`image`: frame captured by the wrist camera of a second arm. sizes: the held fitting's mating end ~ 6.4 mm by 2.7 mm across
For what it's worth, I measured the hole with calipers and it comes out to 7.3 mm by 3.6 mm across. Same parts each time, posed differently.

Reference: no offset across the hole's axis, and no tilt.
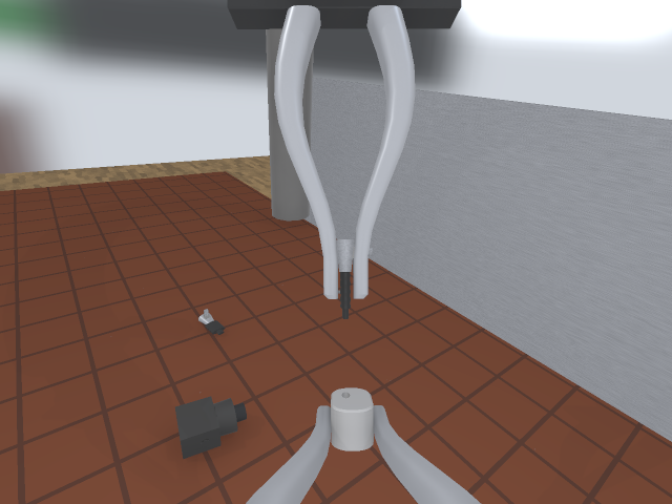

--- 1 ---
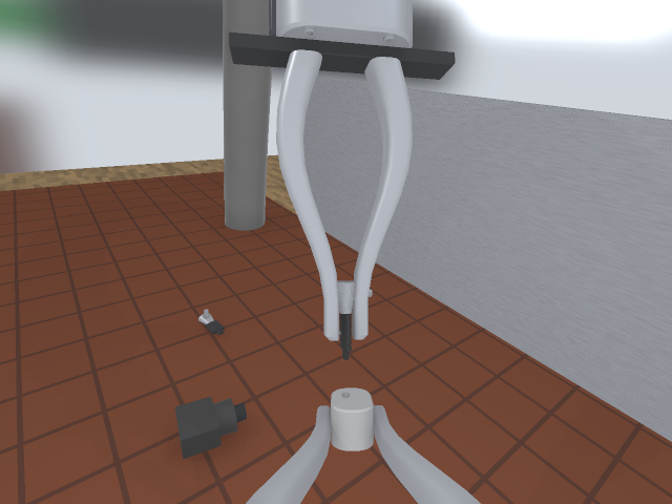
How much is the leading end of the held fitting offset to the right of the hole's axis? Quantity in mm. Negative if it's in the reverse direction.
0

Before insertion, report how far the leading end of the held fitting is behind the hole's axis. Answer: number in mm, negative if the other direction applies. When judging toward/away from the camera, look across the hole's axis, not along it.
3

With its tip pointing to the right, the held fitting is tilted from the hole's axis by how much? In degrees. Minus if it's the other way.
0.0

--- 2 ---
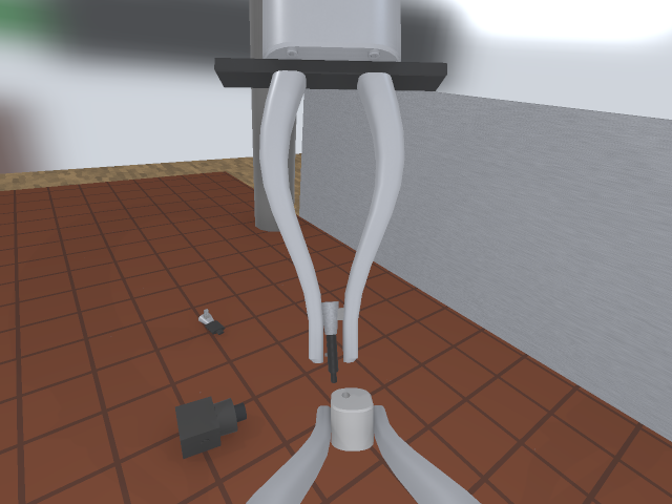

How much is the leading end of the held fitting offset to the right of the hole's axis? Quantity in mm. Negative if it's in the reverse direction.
-5

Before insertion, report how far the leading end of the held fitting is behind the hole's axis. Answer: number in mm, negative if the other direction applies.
-2

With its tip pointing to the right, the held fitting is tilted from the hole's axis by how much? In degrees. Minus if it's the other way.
3.3

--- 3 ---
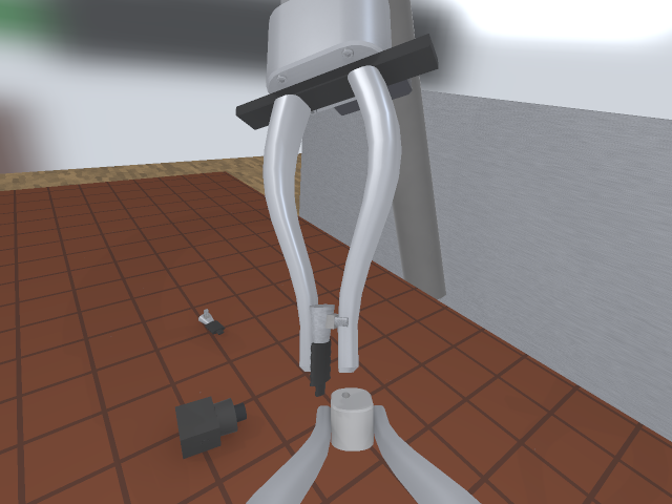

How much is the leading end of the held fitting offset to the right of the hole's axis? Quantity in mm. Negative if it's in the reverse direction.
-11

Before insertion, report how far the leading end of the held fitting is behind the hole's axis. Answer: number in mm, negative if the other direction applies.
-19

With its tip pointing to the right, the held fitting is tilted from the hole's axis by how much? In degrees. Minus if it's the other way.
-1.5
